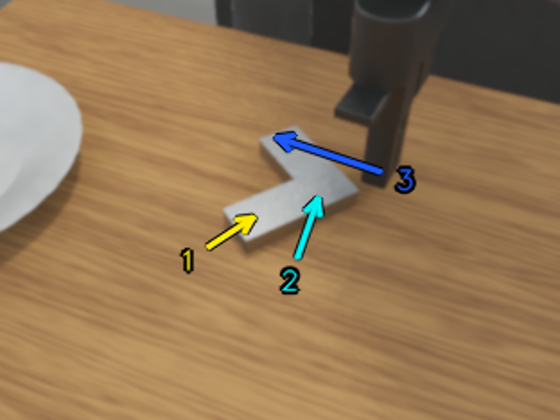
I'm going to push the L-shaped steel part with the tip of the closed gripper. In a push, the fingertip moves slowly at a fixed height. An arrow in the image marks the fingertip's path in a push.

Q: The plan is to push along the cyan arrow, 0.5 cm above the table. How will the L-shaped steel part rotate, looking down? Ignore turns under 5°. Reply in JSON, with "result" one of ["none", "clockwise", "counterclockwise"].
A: {"result": "counterclockwise"}
